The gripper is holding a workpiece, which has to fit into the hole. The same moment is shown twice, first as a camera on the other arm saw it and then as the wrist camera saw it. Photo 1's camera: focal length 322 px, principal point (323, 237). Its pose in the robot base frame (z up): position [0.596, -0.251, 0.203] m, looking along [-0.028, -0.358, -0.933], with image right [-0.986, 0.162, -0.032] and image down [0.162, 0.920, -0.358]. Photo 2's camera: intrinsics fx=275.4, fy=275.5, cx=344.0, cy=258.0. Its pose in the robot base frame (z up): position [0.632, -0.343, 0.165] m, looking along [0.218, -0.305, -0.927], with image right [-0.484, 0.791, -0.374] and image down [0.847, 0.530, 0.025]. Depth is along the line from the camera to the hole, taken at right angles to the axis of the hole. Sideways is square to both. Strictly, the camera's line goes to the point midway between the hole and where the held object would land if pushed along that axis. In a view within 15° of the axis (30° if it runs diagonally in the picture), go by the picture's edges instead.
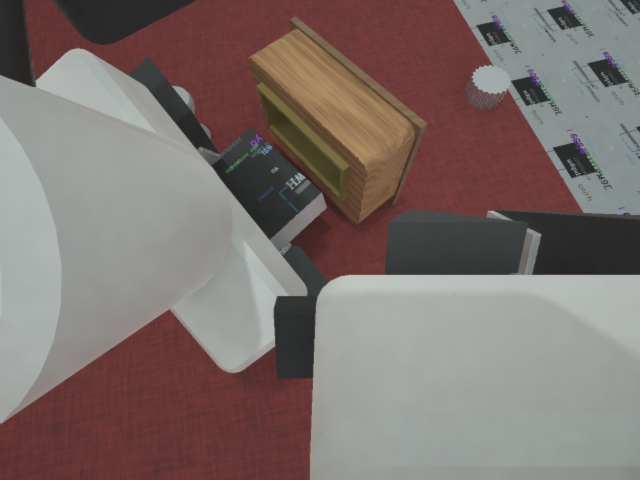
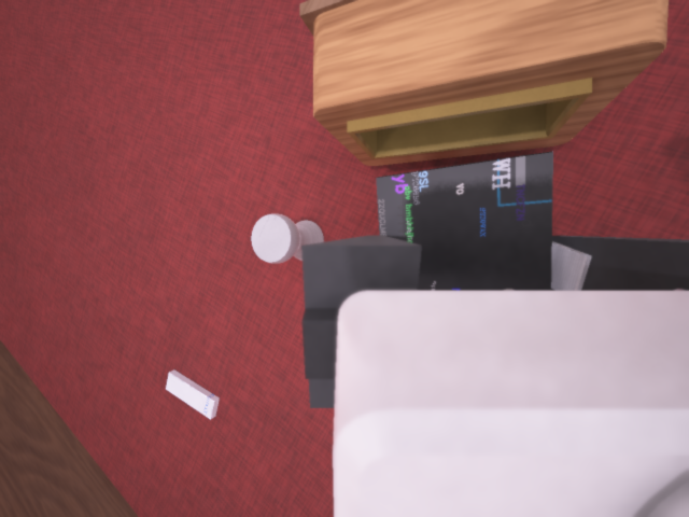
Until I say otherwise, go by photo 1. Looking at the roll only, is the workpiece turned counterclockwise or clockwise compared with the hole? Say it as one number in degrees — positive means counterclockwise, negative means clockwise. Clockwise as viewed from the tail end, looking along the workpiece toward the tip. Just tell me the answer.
2
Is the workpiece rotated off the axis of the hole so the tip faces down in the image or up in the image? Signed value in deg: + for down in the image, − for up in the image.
-6
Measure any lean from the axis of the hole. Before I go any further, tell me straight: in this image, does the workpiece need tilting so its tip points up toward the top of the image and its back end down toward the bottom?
No
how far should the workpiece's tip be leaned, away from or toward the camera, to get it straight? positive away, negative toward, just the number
+4°
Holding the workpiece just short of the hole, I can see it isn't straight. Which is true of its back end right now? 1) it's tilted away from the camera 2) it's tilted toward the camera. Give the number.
1
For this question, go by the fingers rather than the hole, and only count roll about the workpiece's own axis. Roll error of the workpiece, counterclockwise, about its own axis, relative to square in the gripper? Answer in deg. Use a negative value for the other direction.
24
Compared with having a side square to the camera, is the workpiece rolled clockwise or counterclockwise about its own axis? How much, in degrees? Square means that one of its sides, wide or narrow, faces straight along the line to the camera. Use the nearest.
counterclockwise, 32°
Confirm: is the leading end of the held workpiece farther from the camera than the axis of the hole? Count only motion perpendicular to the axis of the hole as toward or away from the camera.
yes
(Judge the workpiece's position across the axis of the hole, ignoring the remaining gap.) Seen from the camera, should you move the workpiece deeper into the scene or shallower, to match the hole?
Shallower
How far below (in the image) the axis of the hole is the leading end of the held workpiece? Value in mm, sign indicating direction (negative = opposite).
6
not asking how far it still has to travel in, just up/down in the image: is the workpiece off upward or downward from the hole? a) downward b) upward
a
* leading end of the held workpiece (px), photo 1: (289, 167)
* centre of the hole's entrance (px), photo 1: (300, 145)
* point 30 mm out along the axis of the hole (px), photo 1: (257, 175)
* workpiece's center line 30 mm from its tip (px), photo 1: (251, 201)
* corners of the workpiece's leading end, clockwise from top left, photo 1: (251, 126), (321, 191), (327, 208), (263, 148)
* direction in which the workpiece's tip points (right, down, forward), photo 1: [0.72, -0.68, 0.11]
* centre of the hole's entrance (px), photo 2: (451, 135)
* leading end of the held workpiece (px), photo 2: (455, 169)
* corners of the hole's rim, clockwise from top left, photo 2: (357, 134), (573, 100), (545, 136), (376, 156)
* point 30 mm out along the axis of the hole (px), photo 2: (450, 213)
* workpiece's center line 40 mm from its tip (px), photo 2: (457, 264)
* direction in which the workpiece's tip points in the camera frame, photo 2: [-0.08, -0.99, -0.12]
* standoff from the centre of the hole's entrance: 11 mm
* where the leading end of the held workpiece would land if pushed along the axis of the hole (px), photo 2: (455, 143)
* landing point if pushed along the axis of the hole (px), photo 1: (303, 157)
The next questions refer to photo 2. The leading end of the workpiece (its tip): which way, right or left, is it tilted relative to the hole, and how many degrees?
Left, 3°
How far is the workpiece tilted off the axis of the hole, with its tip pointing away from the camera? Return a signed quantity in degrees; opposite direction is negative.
-7
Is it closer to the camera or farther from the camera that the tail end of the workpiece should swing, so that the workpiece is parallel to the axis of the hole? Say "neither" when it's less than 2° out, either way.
closer
